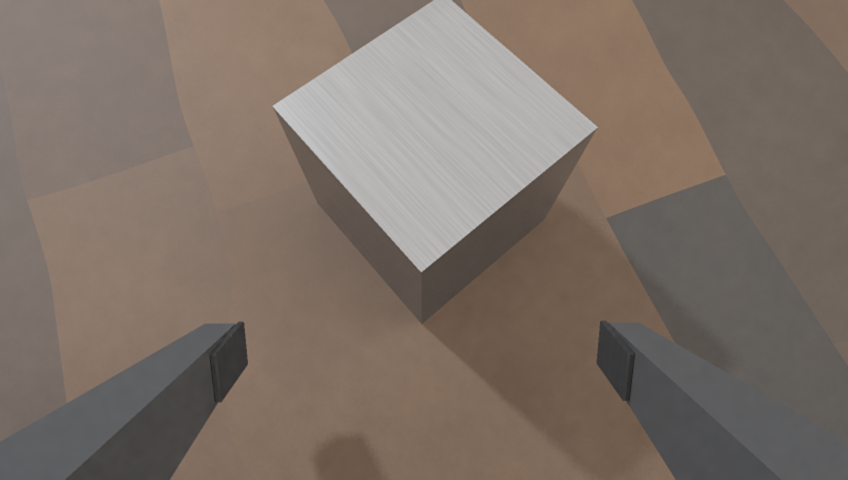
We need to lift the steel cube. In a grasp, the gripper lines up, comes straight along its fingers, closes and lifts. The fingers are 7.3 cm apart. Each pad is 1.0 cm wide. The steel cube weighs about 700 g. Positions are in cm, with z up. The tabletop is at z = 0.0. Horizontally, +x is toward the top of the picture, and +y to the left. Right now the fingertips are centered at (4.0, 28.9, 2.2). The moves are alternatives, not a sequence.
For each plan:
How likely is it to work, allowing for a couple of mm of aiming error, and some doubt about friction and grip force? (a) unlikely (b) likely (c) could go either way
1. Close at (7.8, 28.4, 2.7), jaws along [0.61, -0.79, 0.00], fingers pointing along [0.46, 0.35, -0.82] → b
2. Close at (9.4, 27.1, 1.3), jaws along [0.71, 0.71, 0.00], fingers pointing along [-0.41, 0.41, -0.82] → c
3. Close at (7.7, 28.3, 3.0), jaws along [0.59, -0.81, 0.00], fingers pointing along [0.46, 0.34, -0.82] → b
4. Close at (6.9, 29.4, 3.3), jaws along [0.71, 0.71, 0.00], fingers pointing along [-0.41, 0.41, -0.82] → b
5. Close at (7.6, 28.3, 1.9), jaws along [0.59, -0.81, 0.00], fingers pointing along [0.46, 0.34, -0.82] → b
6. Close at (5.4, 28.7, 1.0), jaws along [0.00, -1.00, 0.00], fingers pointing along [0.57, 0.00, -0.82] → a
